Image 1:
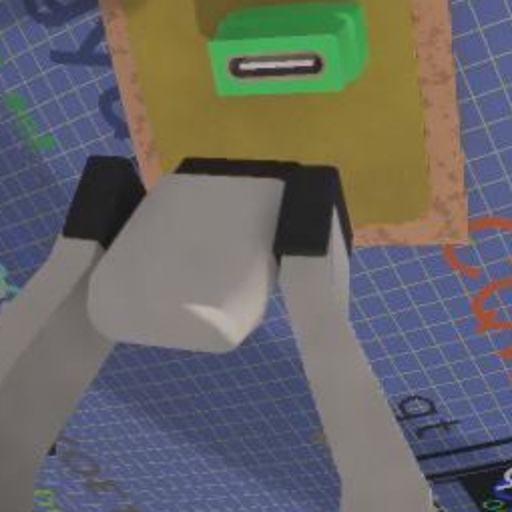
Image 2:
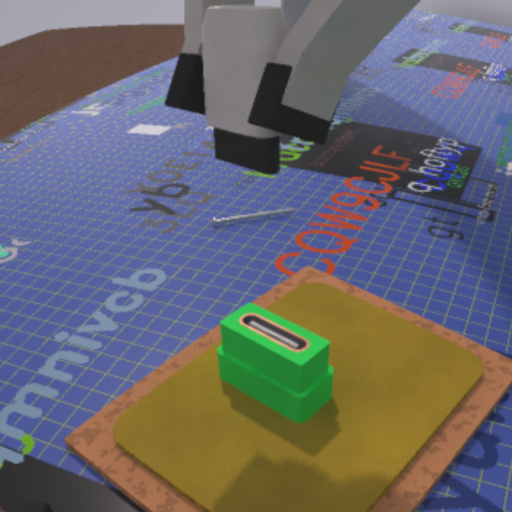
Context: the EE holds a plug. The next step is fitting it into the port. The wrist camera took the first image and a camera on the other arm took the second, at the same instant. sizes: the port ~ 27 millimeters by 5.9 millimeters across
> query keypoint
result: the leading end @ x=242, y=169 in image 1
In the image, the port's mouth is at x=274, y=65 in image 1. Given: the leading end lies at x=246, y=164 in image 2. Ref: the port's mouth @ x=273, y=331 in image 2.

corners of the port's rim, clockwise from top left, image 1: x=227, y=58, x=320, y=53, x=323, y=73, x=231, y=78
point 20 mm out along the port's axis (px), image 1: x=250, y=94
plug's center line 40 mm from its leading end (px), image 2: x=243, y=33
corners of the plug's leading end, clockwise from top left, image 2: x=212, y=158, x=225, y=153, x=283, y=171, x=270, y=176
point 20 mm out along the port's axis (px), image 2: x=273, y=283
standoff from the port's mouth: 58.4 mm
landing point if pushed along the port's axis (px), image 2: x=250, y=319
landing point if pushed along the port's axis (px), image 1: x=313, y=65
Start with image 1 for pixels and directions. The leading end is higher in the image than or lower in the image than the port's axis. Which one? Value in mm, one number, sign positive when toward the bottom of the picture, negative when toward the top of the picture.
-0.4
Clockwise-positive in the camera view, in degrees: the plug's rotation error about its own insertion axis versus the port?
5°
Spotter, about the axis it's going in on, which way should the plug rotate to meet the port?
Counterclockwise
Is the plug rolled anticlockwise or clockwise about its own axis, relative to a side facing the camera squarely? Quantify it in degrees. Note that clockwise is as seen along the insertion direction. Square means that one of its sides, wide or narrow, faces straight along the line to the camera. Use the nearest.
anticlockwise, 32°
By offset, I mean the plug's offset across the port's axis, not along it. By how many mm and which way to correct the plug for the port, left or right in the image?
11.2 mm left
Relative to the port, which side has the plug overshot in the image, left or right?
Right
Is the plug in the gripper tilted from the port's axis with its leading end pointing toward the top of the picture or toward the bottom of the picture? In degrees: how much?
0°
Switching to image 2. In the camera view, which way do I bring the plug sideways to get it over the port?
To the right
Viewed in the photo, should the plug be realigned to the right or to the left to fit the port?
Right
